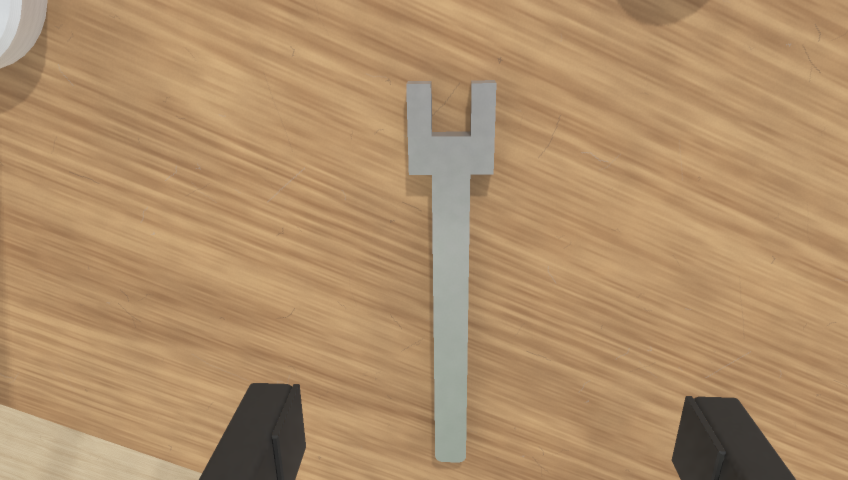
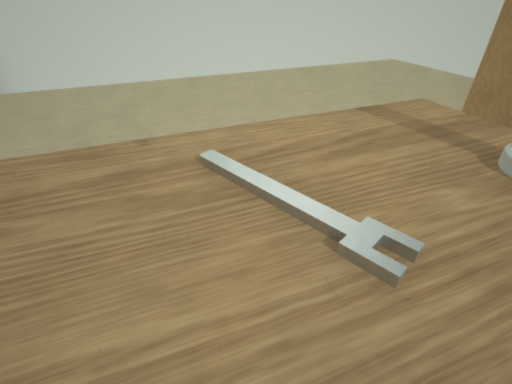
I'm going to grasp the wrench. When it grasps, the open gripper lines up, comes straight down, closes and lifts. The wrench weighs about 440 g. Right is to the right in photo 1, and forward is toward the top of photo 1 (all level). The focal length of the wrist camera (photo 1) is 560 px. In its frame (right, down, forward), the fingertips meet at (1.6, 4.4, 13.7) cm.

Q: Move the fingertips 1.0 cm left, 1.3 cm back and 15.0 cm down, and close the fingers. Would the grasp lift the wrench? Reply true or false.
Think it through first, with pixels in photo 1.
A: Open fingertips: (359, 235) and (541, 238)
Their height above the table: 2.1 cm
Way in: clear.
Between the pads: nothing. They close 1.0 cm short of it.
Answer: false

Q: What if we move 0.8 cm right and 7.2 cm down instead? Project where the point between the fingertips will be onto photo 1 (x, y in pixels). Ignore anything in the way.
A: (500, 286)

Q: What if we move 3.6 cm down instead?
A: (481, 340)

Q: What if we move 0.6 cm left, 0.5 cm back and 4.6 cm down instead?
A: (461, 336)

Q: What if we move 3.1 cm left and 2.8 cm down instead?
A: (376, 353)

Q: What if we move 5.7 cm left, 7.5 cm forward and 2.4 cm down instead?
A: (256, 93)

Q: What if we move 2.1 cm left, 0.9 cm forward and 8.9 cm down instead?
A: (420, 243)

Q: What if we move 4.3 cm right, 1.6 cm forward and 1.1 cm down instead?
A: (660, 345)
